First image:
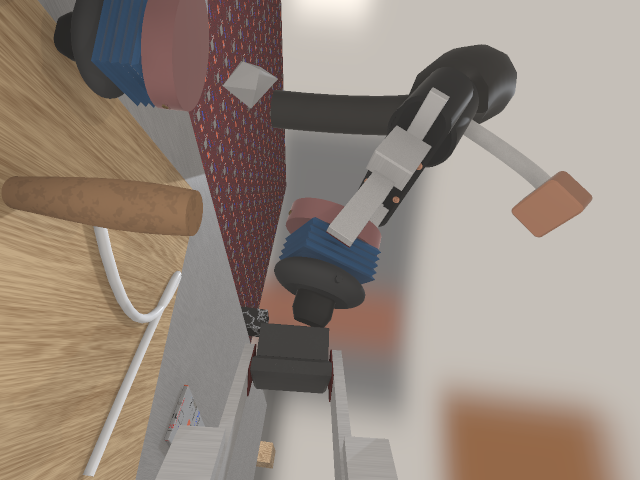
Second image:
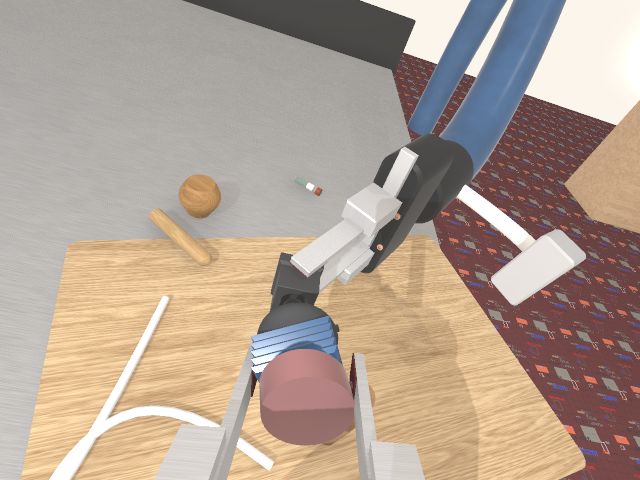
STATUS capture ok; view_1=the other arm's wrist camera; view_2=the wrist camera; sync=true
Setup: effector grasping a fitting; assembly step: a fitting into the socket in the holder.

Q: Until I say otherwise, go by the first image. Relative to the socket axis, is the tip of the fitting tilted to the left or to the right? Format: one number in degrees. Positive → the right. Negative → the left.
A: -12

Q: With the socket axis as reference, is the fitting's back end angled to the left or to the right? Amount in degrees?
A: right, 12°

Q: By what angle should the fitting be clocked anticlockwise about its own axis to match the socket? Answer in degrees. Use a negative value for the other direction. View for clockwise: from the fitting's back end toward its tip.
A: -25

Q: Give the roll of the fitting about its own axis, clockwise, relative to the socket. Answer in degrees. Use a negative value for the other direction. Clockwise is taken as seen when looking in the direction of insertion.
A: -25

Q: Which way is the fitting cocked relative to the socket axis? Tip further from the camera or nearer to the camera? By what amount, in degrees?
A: further, 11°

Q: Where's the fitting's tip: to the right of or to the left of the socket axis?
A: right

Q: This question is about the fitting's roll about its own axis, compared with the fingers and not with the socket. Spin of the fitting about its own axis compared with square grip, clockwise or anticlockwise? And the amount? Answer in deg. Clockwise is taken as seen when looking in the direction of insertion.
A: anticlockwise, 15°
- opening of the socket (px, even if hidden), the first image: [294, 334]
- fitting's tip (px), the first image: [308, 323]
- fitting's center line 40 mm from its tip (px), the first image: [328, 253]
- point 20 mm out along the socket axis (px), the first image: [297, 297]
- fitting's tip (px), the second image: [293, 308]
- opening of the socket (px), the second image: [292, 305]
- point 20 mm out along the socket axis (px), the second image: [288, 337]
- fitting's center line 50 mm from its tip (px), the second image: [306, 393]
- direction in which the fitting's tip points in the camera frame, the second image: [-0.16, -0.59, 0.79]
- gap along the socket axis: 6.3 mm
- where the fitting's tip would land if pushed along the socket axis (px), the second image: [294, 299]
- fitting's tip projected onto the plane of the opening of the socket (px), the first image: [308, 335]

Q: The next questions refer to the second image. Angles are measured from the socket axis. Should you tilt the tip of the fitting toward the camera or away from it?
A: toward

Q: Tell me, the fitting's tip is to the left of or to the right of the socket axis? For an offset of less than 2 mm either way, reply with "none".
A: none
